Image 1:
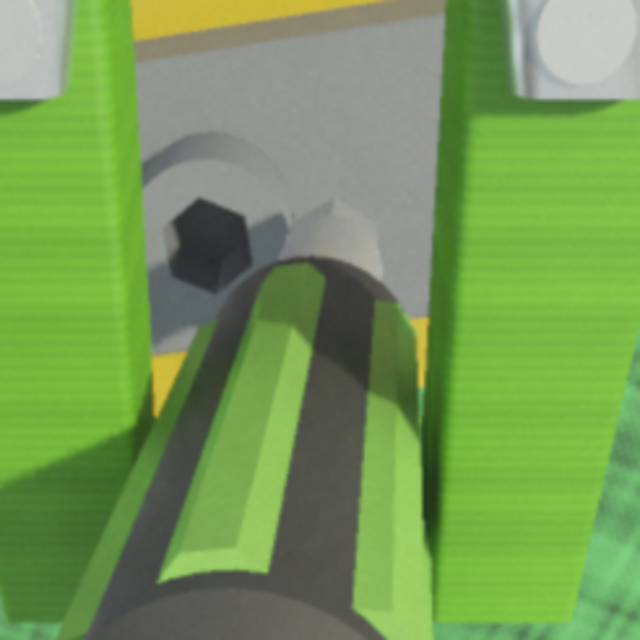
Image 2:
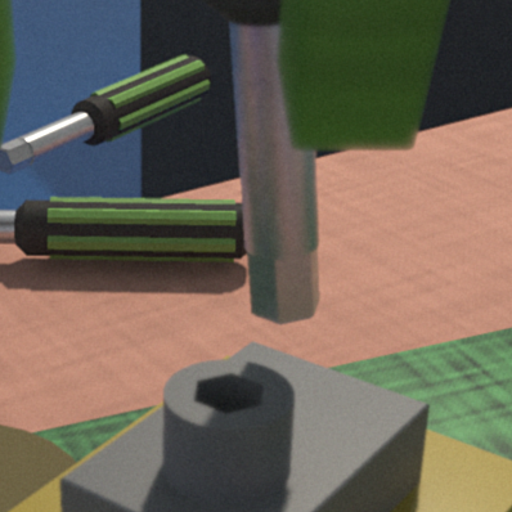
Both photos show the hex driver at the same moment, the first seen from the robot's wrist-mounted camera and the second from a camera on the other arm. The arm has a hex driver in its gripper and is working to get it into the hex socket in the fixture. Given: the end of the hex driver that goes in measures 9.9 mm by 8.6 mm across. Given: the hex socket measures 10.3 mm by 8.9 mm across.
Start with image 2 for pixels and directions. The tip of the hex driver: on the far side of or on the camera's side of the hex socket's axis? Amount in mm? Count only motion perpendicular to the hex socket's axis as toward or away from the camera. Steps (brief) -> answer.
Image 2: tip at (285, 310), hex socket at (228, 392)
Image 1: tip at (334, 247), hex socket at (207, 246)
Let g be the gap along the axis, d the offset away from image 2's camera, and s the offset to the right in image 2
s ≈ 7.2 mm
In image 2 it looks 11.6 mm out along the axis: 0.85 g + 0.53 d - 0.01 s = 11.6
In image 1 it looks -2.7 mm out along the axis: 0.28 g - 0.77 d + 0.57 s = -2.7
Solving: g = 6.7 mm, d = 11.3 mm
Final answer: Far side, 11.3 mm
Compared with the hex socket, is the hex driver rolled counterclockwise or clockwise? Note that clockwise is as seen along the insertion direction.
Clockwise
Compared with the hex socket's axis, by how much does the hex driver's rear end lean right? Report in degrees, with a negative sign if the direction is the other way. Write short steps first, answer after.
Tip at (285, 310)
30 mm back along its center line: (274, 100)
If it were straight, that would be at (297, 101)
The difference has a component of 23.2 px left
At about 7.92 px/mm, that's 23.2 / 7.92 = 2.9 mm
Its rear end leans asin(2.9 / 30) = 6° that way, so its tip points right
Final answer: -6
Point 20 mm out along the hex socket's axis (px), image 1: (195, 308)
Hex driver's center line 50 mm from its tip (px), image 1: (307, 387)
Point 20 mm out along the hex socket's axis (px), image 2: (233, 257)
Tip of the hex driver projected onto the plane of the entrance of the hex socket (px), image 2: (283, 352)
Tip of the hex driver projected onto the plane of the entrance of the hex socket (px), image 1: (333, 228)
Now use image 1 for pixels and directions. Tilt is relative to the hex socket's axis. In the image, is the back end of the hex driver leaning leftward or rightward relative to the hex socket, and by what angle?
Leftward, 3°
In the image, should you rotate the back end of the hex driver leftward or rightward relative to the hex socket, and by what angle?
Rightward, 3°
